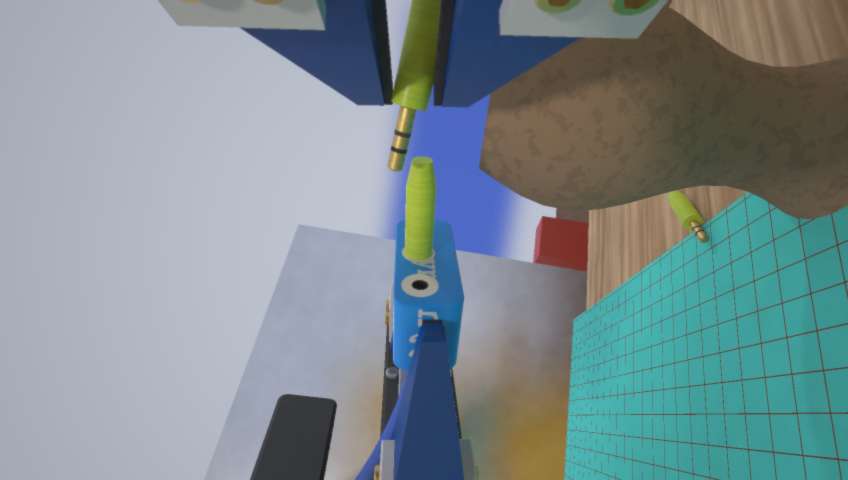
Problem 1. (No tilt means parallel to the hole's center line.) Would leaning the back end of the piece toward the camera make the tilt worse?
No
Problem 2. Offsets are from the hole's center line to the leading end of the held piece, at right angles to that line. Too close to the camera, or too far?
Too far.
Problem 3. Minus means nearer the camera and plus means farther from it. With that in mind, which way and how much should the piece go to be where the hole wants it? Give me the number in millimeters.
-5.9 mm
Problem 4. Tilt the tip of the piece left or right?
Right
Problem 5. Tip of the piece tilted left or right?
Left
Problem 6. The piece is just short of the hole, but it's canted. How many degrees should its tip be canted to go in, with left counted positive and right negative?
-12°
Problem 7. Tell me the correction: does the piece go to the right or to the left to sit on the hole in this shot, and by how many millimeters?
To the right, 6.6 millimeters
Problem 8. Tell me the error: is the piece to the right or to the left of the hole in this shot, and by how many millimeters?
To the left, 6.6 millimeters
